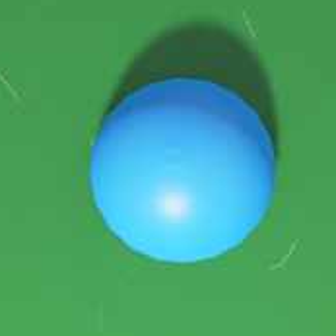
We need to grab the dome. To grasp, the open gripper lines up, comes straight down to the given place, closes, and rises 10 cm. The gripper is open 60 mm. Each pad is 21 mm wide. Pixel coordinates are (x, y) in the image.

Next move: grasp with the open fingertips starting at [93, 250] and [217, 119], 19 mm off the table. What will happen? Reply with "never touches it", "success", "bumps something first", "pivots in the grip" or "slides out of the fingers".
bumps something first
